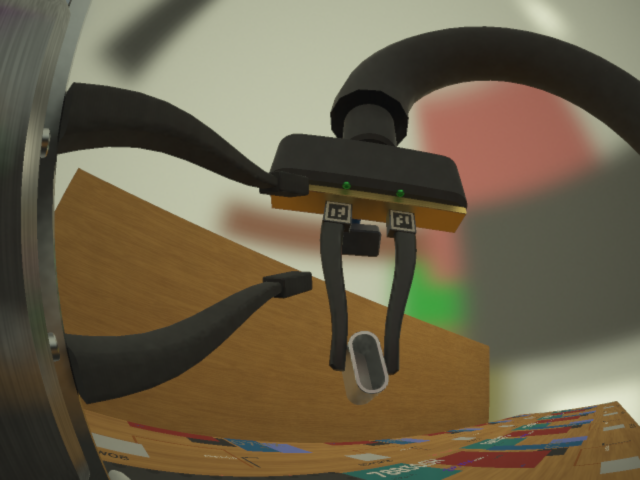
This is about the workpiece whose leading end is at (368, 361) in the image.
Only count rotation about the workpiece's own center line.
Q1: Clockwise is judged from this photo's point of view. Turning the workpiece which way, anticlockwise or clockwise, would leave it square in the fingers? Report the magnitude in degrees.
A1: Clockwise, 15 degrees

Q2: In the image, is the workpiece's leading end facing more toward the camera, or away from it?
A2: Toward
